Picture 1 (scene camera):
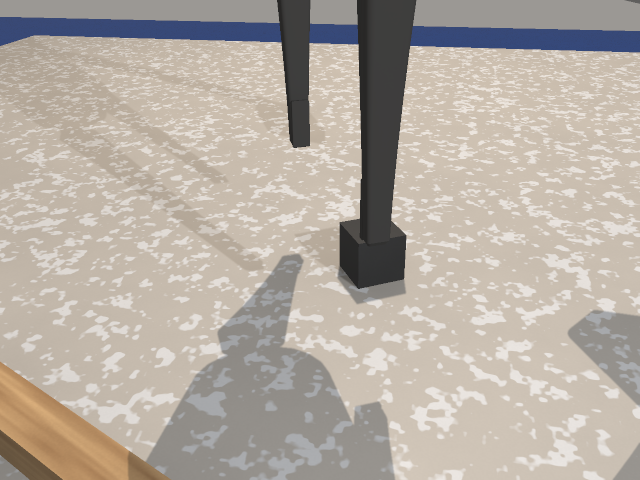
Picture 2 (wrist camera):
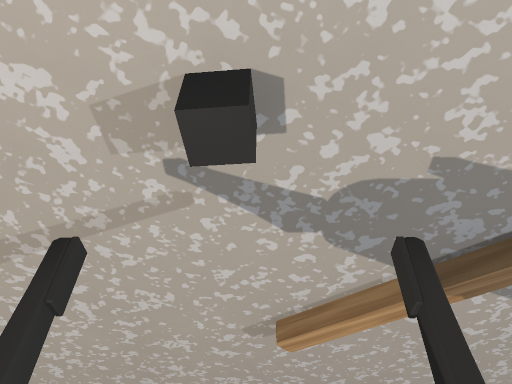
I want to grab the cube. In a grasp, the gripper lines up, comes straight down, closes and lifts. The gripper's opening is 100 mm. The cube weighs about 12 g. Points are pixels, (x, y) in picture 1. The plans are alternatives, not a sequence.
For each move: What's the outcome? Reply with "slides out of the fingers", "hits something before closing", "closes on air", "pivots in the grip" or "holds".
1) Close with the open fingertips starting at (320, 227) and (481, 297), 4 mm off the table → slides out of the fingers
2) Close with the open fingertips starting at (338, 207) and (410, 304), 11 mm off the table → holds
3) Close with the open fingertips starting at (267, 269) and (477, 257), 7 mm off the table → holds
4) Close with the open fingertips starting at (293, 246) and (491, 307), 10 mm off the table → slides out of the fingers
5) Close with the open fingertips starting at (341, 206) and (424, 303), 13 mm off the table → holds
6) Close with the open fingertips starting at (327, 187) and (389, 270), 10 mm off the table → holds
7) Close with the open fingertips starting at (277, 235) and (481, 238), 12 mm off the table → slides out of the fingers
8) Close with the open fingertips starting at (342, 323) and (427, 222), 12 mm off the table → slides out of the fingers
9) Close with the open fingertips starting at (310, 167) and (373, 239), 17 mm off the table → hits something before closing
